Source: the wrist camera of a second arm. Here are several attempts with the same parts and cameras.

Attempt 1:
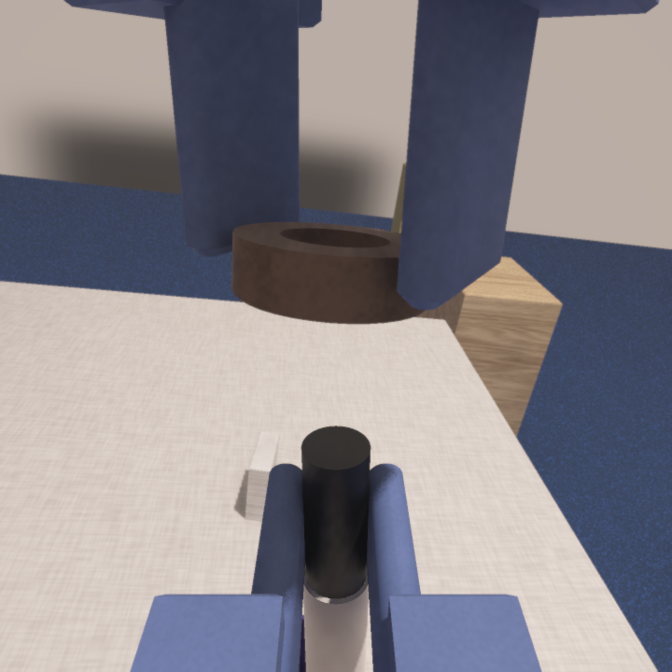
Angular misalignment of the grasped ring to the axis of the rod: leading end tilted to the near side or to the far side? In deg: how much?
Near side, 7.7°
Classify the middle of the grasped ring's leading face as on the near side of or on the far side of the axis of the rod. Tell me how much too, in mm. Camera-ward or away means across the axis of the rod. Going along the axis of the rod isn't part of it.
Near side, 1.2 mm
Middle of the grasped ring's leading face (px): [330, 294]
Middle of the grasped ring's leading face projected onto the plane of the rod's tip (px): [331, 451]

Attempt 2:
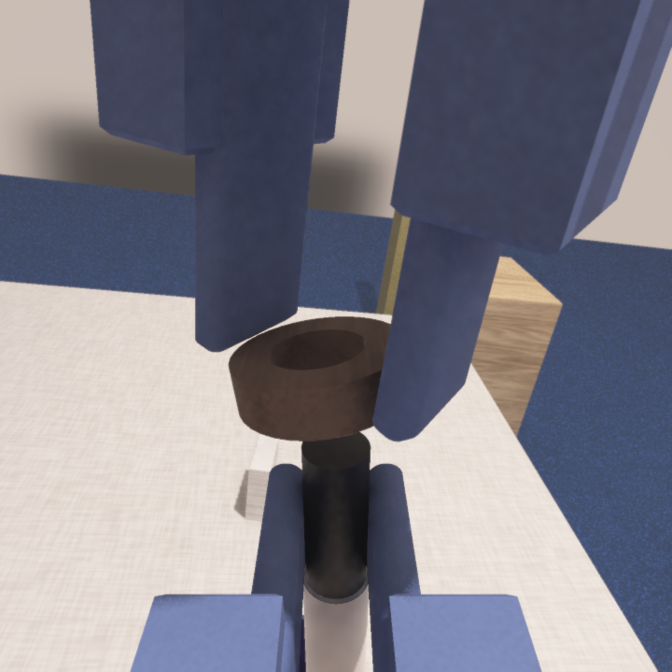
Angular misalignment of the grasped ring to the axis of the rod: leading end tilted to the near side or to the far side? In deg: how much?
Near side, 4.9°
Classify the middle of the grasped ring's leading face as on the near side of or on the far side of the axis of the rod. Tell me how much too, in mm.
Far side, 1.2 mm
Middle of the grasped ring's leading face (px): [324, 394]
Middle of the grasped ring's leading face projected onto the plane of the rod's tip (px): [324, 442]

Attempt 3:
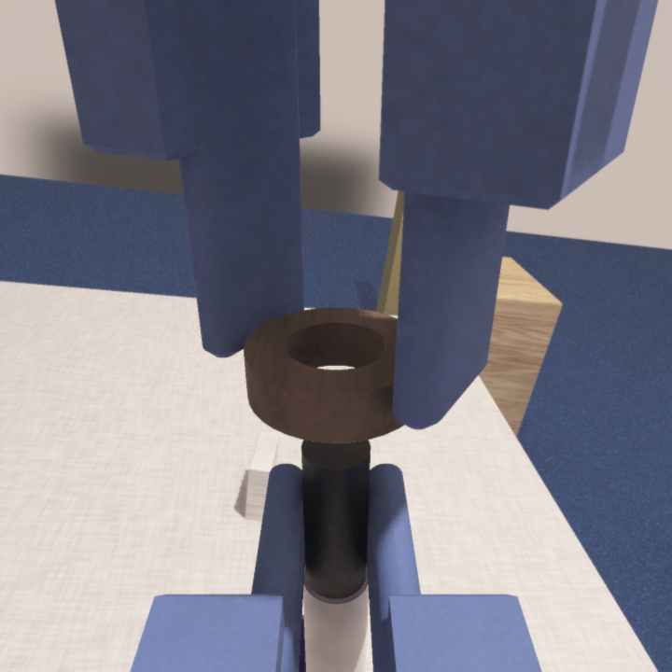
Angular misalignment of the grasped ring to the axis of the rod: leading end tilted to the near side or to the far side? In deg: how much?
0.0°
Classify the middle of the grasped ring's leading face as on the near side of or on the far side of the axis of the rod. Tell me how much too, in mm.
0.0 mm
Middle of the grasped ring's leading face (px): [336, 389]
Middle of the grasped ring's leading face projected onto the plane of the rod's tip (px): [336, 446]

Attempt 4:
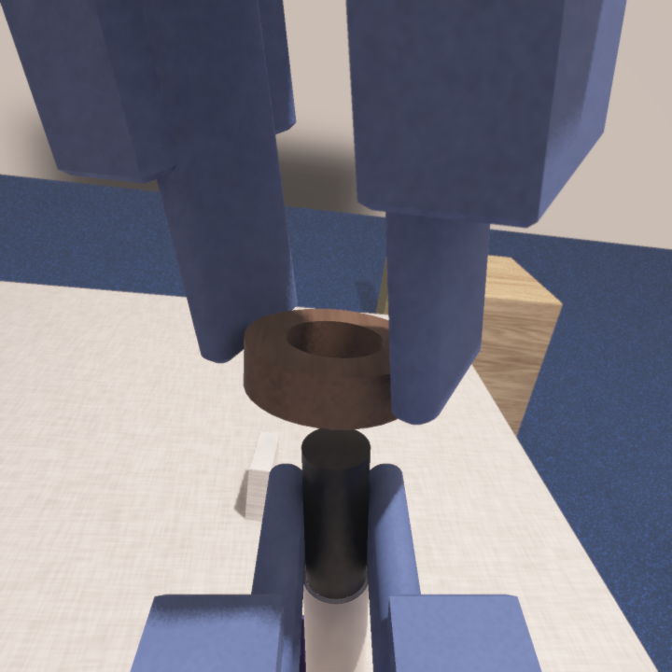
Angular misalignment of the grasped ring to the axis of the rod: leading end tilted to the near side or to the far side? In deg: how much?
Near side, 5.2°
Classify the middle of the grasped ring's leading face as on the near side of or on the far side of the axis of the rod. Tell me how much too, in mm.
Far side, 1.2 mm
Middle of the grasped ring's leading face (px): [330, 385]
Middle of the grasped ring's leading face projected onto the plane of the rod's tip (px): [331, 442]

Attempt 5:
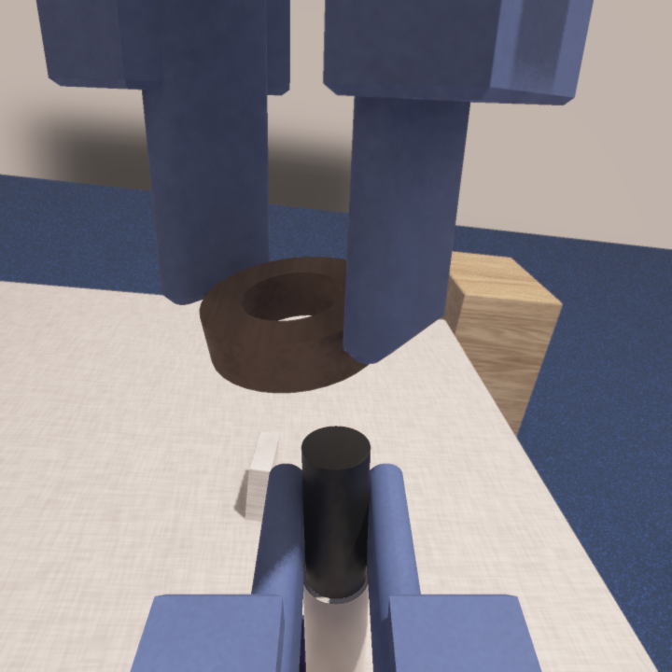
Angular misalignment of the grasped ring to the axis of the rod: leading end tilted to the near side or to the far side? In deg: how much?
Far side, 5.2°
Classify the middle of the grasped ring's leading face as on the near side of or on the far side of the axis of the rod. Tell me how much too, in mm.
Far side, 4.0 mm
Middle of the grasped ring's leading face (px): [298, 340]
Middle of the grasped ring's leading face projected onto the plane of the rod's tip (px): [301, 433]

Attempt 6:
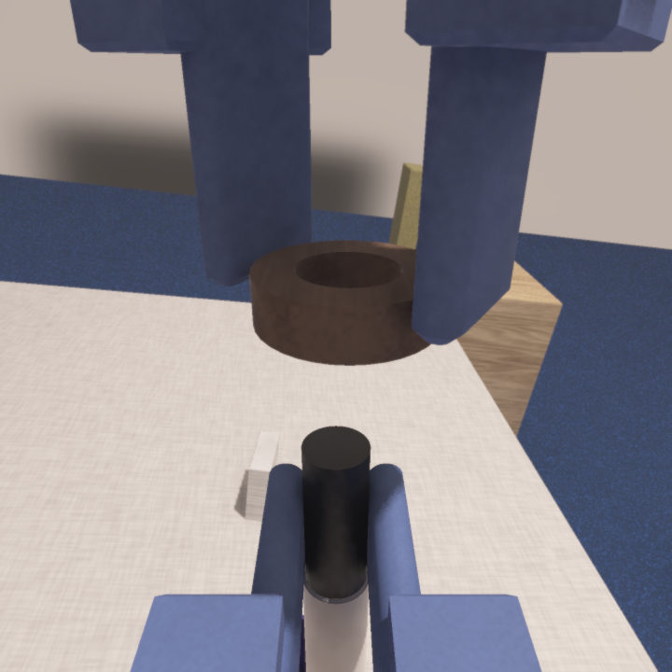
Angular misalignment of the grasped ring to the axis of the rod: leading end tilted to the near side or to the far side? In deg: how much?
Near side, 0.2°
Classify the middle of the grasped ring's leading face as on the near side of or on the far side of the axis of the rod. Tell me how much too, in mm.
0.0 mm
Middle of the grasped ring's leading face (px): [347, 320]
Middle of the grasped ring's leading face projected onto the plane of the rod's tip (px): [346, 446]

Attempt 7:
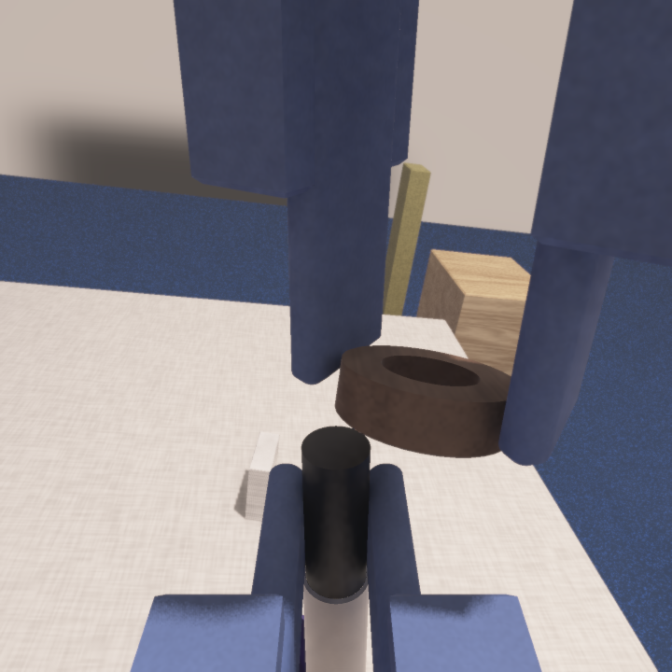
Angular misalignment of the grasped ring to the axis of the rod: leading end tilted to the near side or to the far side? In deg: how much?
Near side, 14.6°
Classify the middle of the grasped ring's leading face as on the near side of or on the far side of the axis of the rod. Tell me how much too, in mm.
Near side, 0.9 mm
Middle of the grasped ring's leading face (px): [421, 418]
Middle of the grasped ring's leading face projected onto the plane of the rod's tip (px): [418, 454]

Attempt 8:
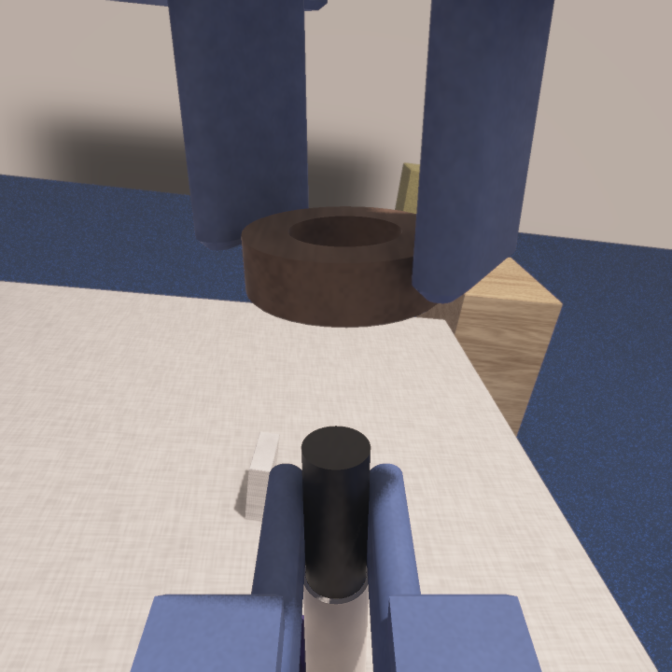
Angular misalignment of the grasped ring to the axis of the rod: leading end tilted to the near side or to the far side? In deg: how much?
Near side, 0.2°
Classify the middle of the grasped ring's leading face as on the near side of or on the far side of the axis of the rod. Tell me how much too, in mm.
Near side, 1.1 mm
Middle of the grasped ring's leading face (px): [345, 286]
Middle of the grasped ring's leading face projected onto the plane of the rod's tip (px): [343, 450]
